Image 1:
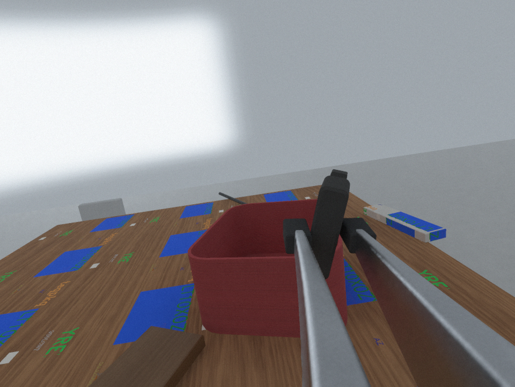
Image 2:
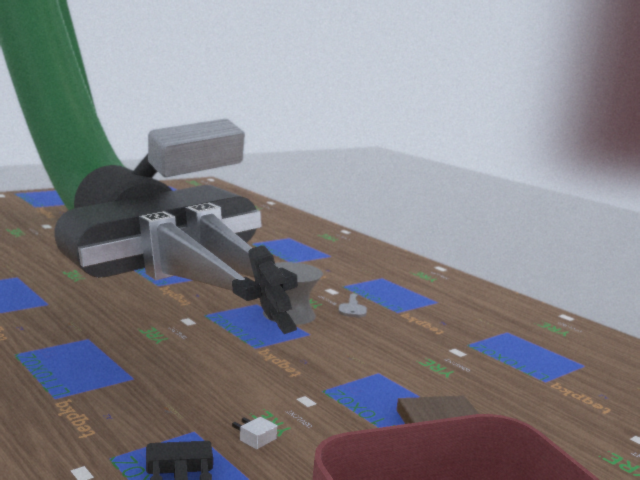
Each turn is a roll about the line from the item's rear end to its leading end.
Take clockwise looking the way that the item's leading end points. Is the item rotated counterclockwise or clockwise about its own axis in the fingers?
clockwise
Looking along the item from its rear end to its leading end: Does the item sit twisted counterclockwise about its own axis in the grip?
no
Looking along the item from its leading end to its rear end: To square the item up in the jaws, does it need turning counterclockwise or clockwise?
clockwise
